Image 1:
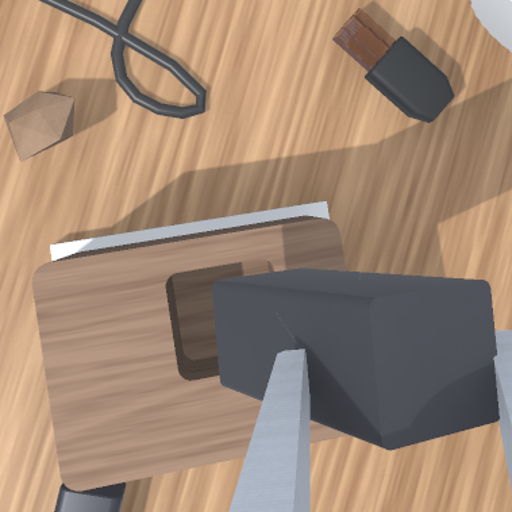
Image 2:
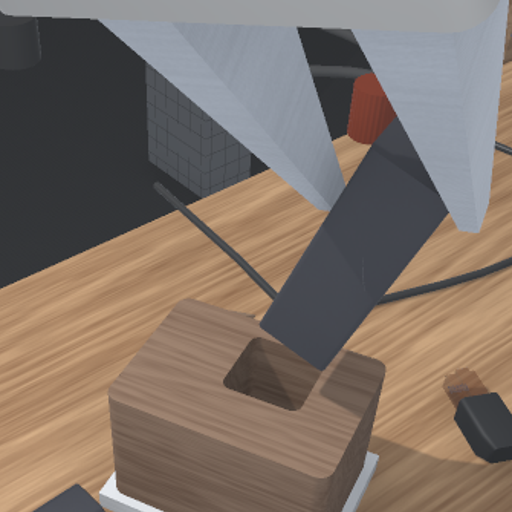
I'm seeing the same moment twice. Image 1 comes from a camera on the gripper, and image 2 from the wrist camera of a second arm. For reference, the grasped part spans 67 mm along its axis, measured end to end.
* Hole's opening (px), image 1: (226, 319)
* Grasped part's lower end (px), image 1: (265, 325)
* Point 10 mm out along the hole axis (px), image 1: (226, 324)
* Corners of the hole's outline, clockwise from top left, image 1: (163, 275), (271, 256), (288, 362), (180, 383)
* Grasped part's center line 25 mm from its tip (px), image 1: (316, 336)
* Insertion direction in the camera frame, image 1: [-0.17, 0.05, 0.98]
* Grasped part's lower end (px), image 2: (307, 326)
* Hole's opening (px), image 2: (275, 372)
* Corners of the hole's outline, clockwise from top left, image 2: (254, 335), (329, 360), (297, 413), (219, 385)
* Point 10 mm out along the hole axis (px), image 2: (277, 349)
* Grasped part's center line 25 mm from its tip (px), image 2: (346, 271)
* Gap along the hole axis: 0.023 m
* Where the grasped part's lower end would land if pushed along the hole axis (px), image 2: (299, 381)
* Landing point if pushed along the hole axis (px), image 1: (260, 313)
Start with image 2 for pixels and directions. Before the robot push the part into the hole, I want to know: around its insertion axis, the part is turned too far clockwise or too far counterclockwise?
Too far clockwise
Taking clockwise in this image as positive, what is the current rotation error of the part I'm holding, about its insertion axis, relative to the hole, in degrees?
+4°
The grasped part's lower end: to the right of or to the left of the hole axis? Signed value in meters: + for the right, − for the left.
0.008
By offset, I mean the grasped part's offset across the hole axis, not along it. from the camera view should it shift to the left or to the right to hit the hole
to the left
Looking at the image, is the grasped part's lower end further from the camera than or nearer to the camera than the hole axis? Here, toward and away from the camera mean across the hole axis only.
Nearer
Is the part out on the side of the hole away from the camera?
No
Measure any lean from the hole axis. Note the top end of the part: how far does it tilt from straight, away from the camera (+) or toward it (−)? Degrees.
-8°
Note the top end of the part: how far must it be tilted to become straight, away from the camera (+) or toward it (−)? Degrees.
8°
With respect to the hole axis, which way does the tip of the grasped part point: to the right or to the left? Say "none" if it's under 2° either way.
Left
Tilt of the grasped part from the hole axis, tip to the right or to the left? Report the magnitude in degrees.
Left, 19°
